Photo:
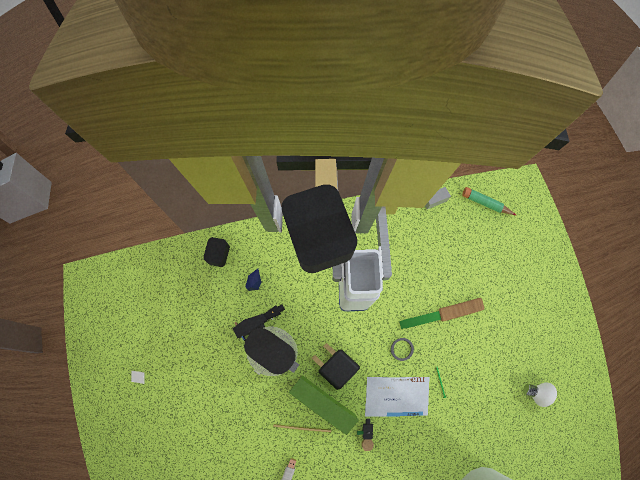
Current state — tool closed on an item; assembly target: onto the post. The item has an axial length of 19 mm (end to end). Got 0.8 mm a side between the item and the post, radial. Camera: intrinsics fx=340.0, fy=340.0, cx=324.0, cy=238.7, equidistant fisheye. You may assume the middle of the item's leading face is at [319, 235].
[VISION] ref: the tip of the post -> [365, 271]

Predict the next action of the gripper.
Swing the item's back end 3.3° up in the image, pivoting on its leading end. Roll it 18.3° clockwise, as seen from its back end. Move the item 0.030 m right and 0.006 m down in the image. Then guide it straight on.
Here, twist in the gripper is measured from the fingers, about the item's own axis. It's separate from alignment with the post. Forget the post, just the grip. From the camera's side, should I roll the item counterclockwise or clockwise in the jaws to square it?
clockwise
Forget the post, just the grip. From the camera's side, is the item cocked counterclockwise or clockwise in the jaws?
counterclockwise
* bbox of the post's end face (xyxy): [347, 249, 383, 294]
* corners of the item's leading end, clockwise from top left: [282, 212], [332, 196], [357, 258], [304, 276]
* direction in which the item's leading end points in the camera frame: [-0.01, 0.27, 0.96]
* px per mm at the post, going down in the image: 1.5
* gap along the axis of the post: 0.053 m
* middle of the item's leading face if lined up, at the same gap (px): [377, 247]
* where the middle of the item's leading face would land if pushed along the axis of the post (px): [319, 262]
